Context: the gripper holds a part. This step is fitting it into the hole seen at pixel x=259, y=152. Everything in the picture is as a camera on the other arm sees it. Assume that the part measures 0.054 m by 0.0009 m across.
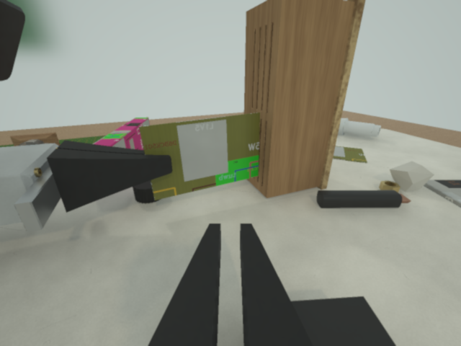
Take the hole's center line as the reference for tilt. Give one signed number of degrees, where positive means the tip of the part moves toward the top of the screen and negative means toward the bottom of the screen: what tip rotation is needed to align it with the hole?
-2
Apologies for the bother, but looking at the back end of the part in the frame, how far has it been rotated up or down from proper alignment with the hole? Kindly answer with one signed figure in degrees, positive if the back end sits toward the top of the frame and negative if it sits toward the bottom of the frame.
-2°
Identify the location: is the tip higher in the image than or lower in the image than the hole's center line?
higher
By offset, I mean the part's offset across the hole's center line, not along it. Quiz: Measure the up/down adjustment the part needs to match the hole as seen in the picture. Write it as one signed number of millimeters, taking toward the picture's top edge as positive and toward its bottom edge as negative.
-5 mm
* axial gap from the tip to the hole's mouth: 0.001 m
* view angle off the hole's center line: 62 deg
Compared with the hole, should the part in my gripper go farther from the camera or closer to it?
It should go farther from the camera.
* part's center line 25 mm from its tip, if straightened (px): [230, 150]
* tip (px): [258, 146]
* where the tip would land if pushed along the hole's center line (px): [260, 146]
